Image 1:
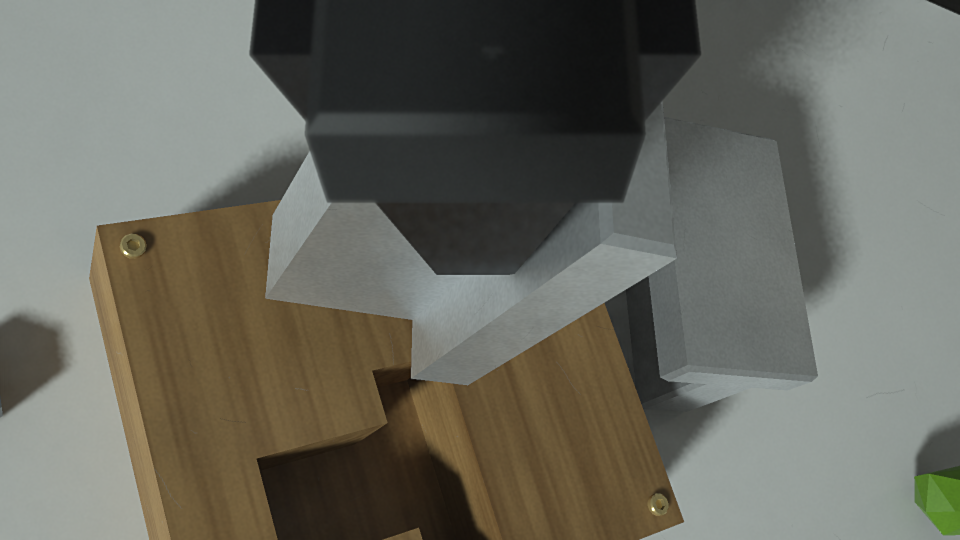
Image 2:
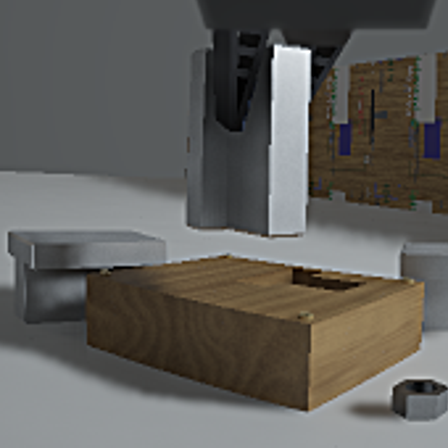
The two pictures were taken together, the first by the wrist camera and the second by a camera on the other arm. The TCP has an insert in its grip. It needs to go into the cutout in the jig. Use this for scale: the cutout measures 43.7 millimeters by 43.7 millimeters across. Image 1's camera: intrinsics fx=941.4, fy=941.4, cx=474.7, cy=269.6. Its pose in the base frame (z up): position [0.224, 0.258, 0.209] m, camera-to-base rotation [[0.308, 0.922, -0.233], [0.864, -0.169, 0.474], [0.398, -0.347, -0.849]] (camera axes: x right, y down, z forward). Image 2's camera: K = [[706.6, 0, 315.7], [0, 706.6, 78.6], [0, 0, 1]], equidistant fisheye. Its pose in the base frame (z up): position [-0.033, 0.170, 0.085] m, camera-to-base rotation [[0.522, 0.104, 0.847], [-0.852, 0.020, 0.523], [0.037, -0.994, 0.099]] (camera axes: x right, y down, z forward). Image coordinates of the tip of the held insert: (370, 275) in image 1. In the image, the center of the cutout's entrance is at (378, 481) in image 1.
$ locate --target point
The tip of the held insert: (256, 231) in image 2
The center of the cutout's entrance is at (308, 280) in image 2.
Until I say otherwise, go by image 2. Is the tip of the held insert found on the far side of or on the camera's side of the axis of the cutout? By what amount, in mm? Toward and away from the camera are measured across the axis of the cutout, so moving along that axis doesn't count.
camera's side, 28.4 mm
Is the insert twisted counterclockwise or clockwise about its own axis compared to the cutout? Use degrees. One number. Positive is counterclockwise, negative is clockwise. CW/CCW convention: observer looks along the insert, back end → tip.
-20
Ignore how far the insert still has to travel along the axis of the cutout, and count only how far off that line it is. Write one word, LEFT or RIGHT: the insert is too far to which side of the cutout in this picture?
LEFT
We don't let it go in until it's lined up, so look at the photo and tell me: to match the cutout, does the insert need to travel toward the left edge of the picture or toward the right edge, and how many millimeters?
Toward the right edge, 20.8 mm
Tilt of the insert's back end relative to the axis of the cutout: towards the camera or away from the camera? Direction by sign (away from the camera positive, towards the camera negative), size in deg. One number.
1
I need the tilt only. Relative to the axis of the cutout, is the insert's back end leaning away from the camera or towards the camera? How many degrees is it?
away, 1°
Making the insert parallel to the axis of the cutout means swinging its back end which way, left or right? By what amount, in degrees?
right, 1°
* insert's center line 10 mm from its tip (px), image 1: (388, 255)
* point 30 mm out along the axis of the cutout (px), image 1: (433, 454)
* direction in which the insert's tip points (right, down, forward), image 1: [-0.41, 0.35, 0.84]
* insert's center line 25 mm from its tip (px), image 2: (258, 164)
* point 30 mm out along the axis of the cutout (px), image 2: (310, 209)
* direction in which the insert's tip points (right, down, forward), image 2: [-0.03, 0.99, -0.11]
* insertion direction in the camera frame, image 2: [-0.04, 0.99, -0.10]
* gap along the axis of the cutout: 23.1 mm
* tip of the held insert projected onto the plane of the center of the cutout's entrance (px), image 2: (254, 292)
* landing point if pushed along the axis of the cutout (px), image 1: (336, 313)
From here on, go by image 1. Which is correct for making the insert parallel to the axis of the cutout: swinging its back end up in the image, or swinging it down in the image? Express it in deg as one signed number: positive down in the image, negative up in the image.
0
